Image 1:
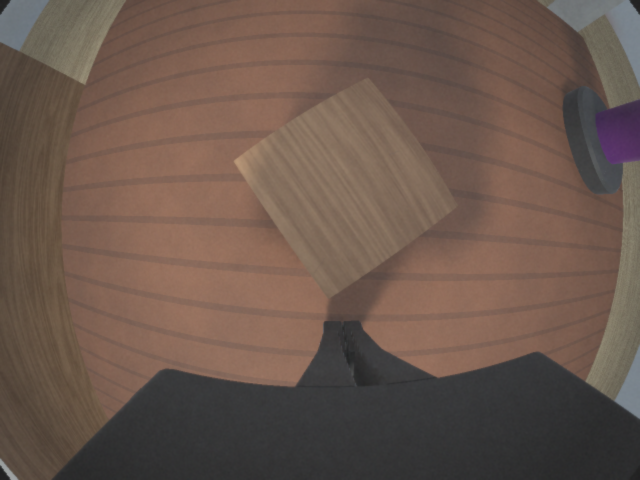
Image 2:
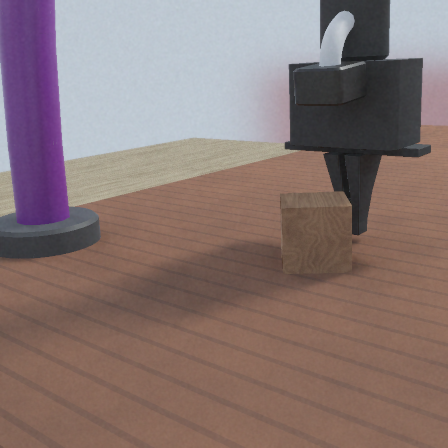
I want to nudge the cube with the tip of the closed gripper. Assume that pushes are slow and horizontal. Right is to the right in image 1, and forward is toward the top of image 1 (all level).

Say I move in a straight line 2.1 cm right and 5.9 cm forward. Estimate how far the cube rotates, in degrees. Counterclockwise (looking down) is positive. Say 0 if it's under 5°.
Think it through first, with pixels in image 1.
The push goes from [341, 335] to [392, 203].
In image 1, it goes mostly up.
The center of mass is at [343, 190]. Projected to the push's height, it's at [339, 195].
The push's line passes right of the center of mass.
Pushing up, right of the center of mass, turns it counterclockwise.
Answer: 20
